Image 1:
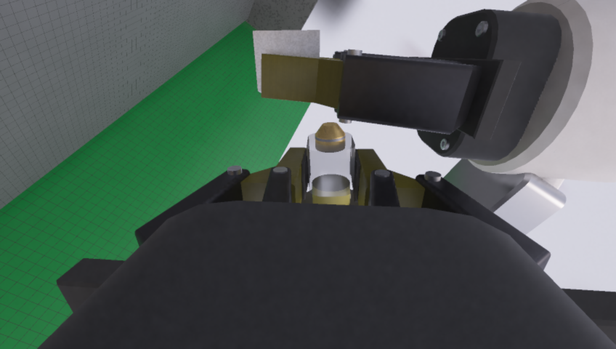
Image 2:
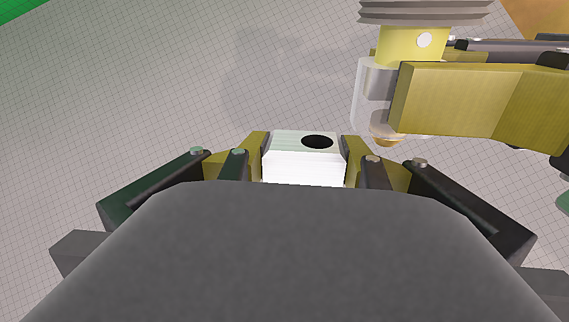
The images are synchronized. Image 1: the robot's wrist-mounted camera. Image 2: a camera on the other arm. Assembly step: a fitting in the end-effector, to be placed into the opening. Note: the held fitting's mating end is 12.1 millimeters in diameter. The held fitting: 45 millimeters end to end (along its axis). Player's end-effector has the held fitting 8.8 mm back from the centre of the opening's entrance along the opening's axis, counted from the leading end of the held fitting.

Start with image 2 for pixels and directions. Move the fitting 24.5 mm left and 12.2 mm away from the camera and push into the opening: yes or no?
No. Swing the fitting's back end 3 degrees away from the camera, pivoting on its tip. Then make that move, and slide it straight in.
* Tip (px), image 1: (329, 124)
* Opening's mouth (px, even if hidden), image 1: (292, 93)
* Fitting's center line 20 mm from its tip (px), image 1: (330, 170)
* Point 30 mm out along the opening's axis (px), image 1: (294, 154)
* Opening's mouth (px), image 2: (316, 141)
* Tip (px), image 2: (384, 142)
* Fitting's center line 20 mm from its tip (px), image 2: (399, 82)
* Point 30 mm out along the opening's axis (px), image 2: (323, 66)
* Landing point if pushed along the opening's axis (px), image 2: (379, 164)
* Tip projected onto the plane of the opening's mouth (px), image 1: (330, 101)
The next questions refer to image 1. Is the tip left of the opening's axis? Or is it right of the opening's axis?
Right
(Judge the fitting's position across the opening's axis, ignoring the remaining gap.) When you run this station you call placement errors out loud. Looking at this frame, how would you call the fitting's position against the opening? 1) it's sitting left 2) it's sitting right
2
